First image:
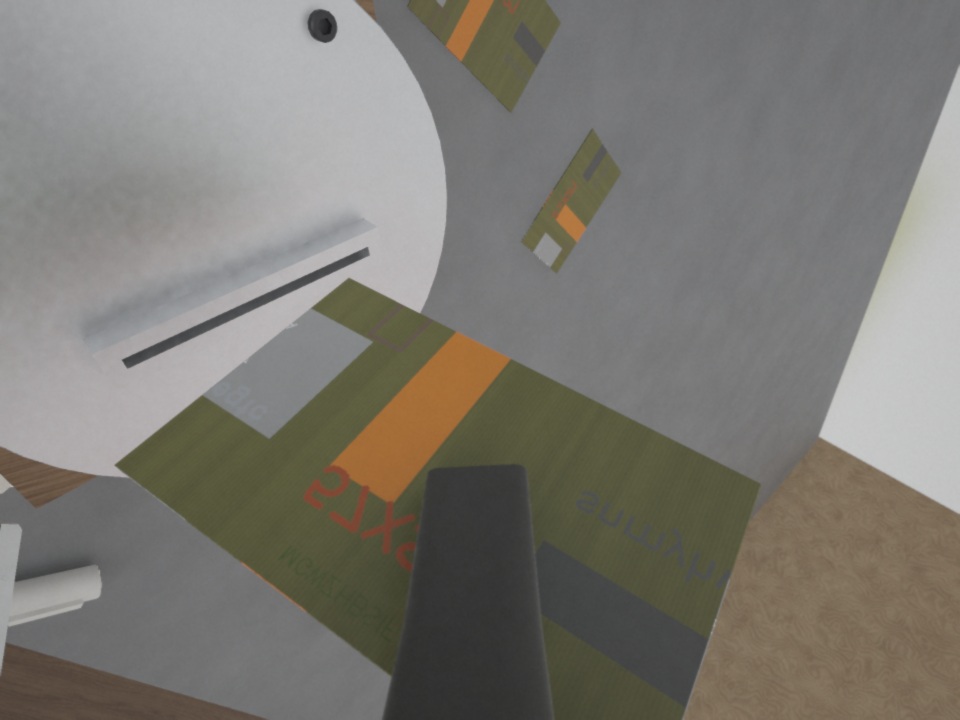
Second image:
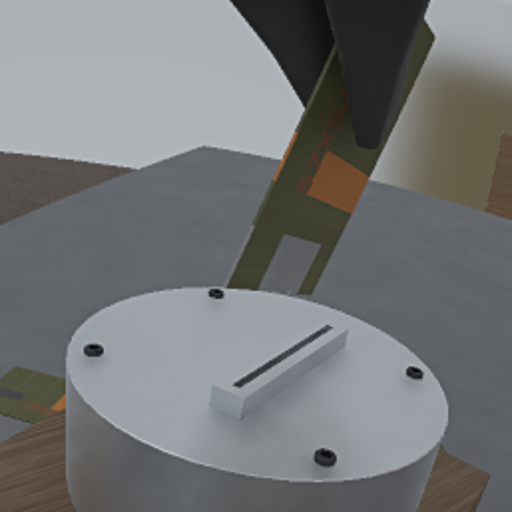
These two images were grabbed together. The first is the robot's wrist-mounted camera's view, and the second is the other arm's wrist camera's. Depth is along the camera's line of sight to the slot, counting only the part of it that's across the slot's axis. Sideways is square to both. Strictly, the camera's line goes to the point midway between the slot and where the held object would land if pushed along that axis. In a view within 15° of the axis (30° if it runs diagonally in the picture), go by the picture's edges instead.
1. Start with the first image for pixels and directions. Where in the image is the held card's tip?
(249, 358)
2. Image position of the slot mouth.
(259, 301)
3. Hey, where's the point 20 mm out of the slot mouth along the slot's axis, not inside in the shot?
(302, 344)
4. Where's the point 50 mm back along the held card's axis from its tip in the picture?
(483, 498)
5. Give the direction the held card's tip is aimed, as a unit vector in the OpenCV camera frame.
[-0.85, -0.43, 0.31]
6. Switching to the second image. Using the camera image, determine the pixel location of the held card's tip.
(272, 291)
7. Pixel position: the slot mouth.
(288, 352)
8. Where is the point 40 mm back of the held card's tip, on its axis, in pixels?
(338, 154)
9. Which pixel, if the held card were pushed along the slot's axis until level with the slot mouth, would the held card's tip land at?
(261, 360)
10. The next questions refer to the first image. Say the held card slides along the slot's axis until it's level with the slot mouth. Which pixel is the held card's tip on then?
(208, 311)
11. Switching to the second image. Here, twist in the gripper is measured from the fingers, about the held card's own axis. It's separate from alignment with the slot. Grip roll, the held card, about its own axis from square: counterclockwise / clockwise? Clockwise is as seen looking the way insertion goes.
Counterclockwise
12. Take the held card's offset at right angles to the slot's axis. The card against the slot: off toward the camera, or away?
toward the camera
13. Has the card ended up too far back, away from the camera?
No
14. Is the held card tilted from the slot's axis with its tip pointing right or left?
Left
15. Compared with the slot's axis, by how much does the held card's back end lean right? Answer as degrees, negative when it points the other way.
17
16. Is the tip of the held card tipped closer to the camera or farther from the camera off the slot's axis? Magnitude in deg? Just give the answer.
Closer, 12°
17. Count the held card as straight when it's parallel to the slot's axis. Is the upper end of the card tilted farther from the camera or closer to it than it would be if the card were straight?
farther
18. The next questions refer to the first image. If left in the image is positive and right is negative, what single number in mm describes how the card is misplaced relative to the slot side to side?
+9 mm
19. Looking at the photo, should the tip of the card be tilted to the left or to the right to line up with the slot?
To the right.
